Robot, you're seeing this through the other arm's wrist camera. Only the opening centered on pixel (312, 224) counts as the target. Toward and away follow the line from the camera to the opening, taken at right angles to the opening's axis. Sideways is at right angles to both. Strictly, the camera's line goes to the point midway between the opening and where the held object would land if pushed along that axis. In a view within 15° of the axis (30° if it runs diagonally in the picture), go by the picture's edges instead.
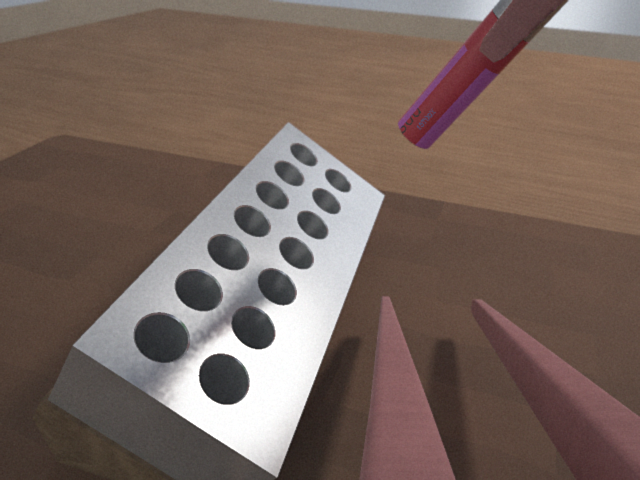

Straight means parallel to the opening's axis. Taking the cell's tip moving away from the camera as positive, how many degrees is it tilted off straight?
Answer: 3°
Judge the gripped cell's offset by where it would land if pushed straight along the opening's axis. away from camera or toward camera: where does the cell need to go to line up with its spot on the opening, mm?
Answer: away from camera, 3.1 mm
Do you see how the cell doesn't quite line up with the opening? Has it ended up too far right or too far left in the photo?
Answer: It's ended up too far right.
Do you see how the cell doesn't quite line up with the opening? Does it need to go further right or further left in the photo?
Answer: It needs to go further left.
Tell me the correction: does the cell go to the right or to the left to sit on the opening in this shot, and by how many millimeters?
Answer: To the left, 4.9 millimeters
